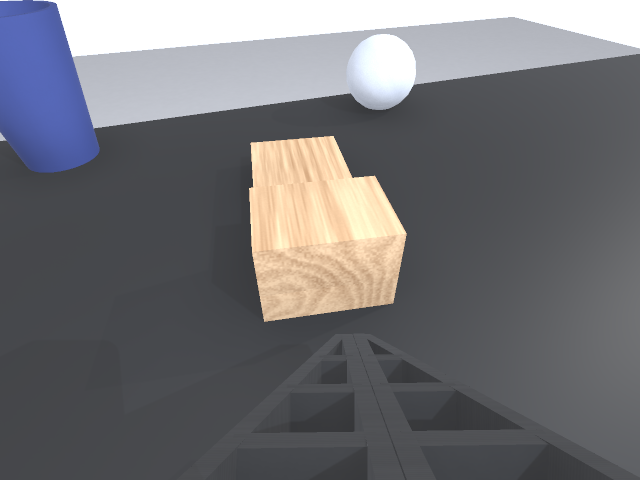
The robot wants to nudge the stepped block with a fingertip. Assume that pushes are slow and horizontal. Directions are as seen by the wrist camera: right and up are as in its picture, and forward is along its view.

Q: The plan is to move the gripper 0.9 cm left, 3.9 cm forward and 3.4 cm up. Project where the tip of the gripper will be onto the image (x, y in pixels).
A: (322, 245)

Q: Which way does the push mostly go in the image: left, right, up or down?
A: up

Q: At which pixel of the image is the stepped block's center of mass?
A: (310, 213)

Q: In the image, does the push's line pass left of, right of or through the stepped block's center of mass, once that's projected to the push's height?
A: Through it

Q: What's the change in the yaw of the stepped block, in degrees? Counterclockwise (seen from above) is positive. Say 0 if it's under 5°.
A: 0

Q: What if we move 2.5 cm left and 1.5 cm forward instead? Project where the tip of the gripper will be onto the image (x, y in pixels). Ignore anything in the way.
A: (276, 342)

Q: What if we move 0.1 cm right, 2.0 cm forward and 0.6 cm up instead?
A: (349, 322)
